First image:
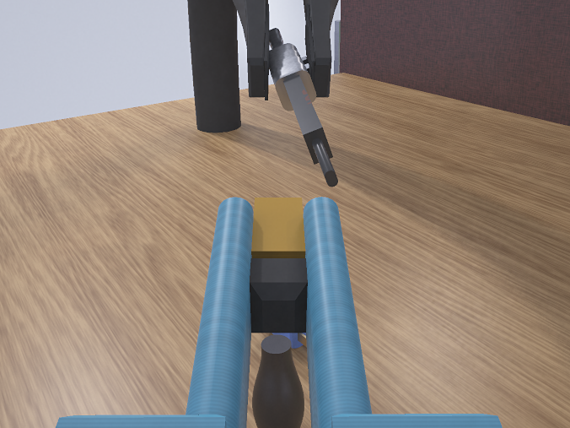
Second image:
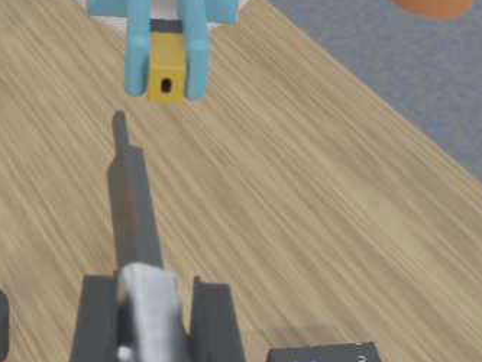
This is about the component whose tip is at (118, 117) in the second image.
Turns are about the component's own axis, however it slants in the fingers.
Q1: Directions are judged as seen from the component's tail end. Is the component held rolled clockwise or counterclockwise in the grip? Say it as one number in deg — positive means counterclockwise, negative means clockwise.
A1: -20

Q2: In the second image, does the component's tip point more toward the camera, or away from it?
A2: away
